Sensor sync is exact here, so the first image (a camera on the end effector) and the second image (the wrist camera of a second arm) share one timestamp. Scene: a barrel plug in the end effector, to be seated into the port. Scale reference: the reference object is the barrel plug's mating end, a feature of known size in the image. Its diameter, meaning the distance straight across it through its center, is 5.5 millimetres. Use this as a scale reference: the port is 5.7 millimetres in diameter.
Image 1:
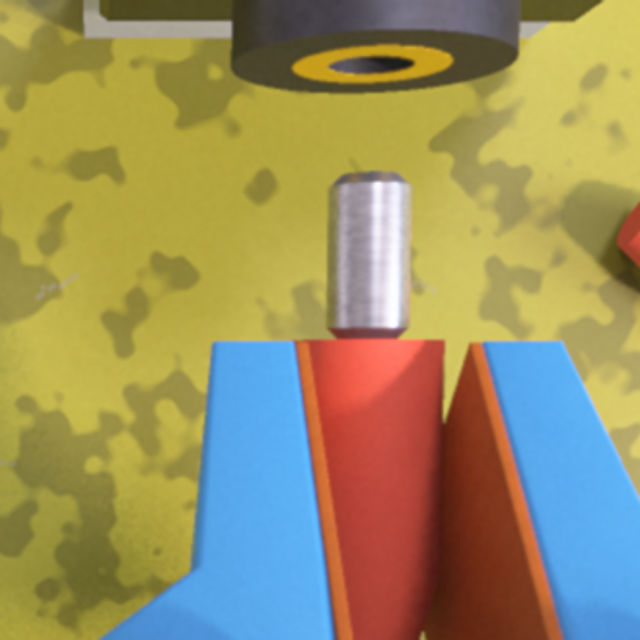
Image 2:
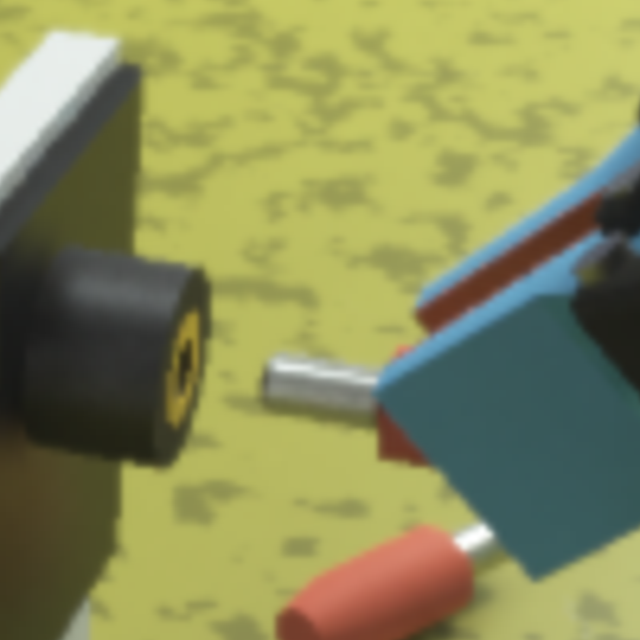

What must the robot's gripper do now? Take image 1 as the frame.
It's lined up and straight, so slide it straight in.
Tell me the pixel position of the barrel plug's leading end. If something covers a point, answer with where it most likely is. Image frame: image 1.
(369, 175)
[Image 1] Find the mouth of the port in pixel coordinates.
(371, 64)
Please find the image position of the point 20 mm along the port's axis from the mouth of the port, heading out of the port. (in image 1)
(365, 366)
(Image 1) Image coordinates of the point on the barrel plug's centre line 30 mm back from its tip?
(362, 617)
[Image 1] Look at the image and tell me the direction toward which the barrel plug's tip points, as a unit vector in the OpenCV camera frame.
[0.00, -1.00, -0.08]
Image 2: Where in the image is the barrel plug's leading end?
(264, 381)
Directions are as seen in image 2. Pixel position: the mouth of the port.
(183, 368)
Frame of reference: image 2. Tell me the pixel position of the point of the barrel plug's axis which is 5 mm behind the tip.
(321, 390)
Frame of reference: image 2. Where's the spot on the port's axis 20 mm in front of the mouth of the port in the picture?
(410, 407)
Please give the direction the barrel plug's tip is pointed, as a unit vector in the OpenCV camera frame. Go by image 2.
[-0.90, -0.17, 0.40]
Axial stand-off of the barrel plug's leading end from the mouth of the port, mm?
7 mm
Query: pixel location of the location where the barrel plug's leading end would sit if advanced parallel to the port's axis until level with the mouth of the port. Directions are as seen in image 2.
(183, 367)
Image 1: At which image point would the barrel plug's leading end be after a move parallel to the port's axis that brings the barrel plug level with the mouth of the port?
(371, 64)
